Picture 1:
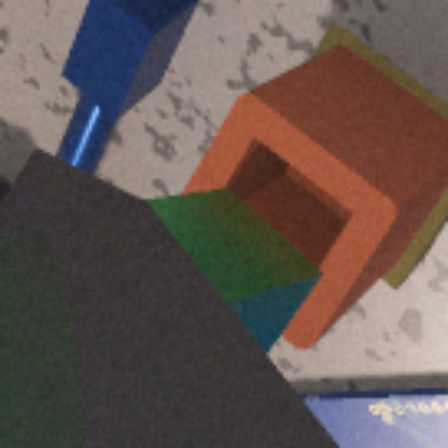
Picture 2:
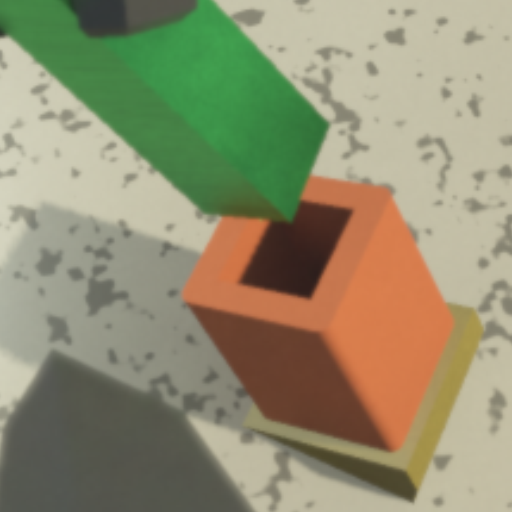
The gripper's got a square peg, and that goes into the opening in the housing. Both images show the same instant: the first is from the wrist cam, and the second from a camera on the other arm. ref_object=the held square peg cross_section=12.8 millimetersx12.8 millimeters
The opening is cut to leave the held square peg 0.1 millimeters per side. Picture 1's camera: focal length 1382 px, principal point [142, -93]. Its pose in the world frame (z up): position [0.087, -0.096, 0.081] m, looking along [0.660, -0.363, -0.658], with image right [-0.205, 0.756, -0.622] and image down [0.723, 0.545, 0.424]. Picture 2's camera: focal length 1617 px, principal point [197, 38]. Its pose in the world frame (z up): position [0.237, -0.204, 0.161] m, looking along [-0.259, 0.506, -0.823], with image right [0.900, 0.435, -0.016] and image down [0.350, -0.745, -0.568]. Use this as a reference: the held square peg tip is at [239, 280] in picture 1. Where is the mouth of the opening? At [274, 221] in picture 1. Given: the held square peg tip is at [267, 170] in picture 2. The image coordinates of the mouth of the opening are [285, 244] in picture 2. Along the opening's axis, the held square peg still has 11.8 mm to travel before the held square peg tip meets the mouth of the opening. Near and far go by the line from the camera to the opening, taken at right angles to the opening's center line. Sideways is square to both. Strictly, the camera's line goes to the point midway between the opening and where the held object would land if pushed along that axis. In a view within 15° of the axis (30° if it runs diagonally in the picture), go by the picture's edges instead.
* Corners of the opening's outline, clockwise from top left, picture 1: [254, 136], [353, 213], [293, 306], [199, 229]
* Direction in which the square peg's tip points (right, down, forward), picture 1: [0.50, 0.11, 0.86]
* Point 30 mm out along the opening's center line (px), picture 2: [190, 82]
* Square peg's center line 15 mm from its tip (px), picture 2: [194, 98]
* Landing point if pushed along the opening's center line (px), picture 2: [301, 229]
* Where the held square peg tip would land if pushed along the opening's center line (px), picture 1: [287, 243]
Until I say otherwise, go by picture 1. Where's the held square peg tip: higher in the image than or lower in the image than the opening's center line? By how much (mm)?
2.6 mm lower
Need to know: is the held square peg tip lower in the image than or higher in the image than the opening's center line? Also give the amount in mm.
2.6 mm lower
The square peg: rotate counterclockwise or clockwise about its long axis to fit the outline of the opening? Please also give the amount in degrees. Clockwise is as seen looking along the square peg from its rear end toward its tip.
0 degrees
